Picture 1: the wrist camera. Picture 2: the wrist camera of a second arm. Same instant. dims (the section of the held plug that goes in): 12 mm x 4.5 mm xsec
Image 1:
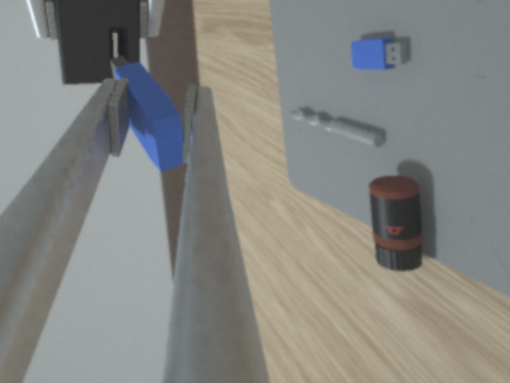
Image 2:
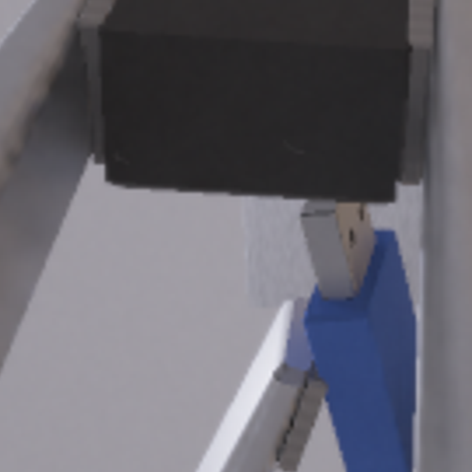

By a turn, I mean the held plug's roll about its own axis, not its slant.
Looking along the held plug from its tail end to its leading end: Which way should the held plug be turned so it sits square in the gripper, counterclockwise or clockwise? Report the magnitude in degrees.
8° clockwise

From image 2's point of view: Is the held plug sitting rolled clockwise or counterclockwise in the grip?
Clockwise
